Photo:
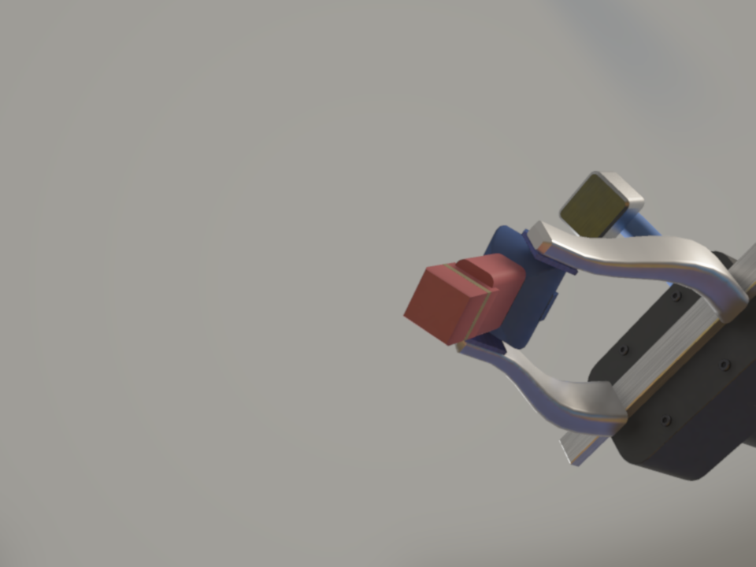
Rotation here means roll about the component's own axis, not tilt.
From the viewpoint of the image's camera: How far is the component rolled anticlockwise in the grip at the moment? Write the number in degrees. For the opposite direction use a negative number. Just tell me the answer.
13
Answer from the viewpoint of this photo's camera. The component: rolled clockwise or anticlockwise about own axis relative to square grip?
Anticlockwise
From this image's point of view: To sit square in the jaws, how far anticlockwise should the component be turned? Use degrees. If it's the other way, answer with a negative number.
-13
